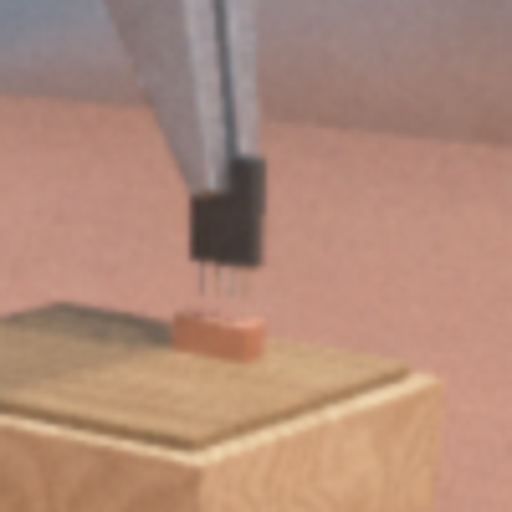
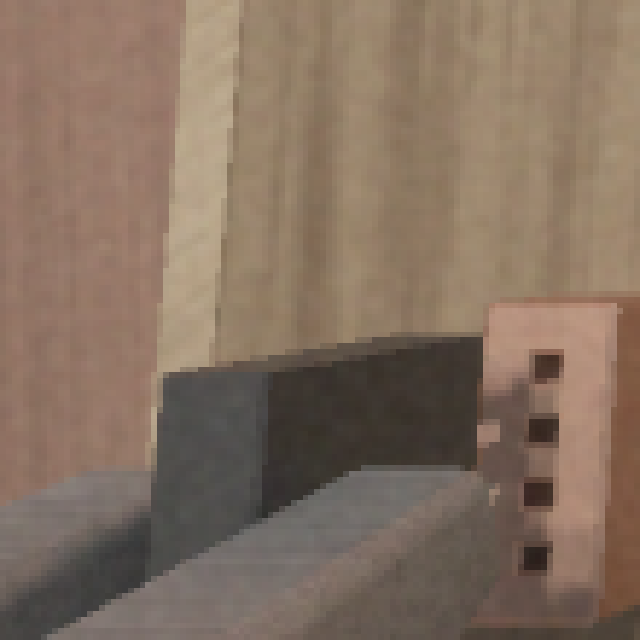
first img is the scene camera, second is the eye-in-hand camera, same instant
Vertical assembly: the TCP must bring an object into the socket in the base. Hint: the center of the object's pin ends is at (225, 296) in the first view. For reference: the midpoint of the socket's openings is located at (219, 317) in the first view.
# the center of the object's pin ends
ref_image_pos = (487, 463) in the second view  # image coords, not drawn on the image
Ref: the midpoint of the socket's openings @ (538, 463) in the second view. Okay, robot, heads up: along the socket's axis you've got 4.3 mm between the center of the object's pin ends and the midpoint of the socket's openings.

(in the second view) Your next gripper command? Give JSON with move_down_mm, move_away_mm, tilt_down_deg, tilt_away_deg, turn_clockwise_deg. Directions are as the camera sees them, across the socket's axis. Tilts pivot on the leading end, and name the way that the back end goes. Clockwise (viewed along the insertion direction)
{"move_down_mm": 0.7, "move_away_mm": -0.6, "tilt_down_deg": -1, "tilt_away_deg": 4, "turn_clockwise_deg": 0}
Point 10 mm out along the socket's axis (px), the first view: (222, 268)
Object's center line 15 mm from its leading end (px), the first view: (226, 223)
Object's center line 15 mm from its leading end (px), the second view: (355, 503)
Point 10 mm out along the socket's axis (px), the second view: (446, 486)
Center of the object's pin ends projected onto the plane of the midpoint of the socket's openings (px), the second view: (526, 454)
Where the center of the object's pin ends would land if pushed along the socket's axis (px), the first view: (223, 317)
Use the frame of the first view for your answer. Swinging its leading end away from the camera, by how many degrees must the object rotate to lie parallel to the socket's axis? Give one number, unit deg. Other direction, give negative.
-3
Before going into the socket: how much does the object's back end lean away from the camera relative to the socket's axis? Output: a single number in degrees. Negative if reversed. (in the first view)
-3
